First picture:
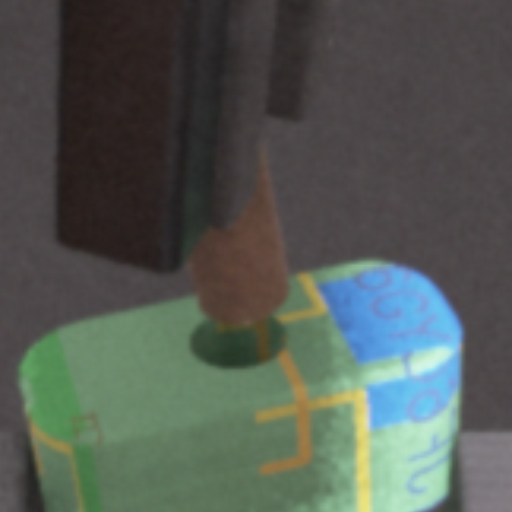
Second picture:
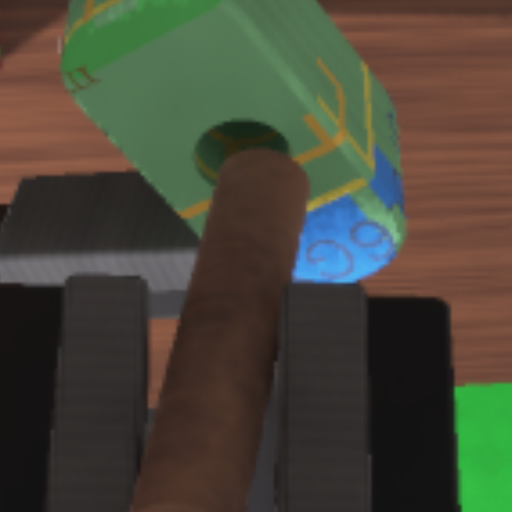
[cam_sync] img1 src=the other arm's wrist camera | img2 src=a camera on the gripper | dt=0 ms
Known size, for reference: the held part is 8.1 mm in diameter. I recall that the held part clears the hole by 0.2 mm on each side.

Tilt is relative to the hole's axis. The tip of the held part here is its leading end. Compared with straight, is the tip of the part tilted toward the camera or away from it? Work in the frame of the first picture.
The tip is tilted 6° away from the camera.
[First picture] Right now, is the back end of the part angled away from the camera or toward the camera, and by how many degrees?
Toward the camera, 6 degrees
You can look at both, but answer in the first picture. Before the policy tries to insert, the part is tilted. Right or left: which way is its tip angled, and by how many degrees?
Right, 6 degrees
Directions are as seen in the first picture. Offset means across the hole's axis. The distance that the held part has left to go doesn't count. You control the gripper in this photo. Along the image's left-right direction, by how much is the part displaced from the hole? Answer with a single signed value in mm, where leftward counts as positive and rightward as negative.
-0.8 mm
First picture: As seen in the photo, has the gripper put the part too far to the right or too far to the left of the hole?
It has put it too far to the right.
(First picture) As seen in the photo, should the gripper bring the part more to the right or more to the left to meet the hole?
It should bring it more to the left.
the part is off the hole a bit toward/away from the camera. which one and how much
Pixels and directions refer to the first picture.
away, 1.8 mm
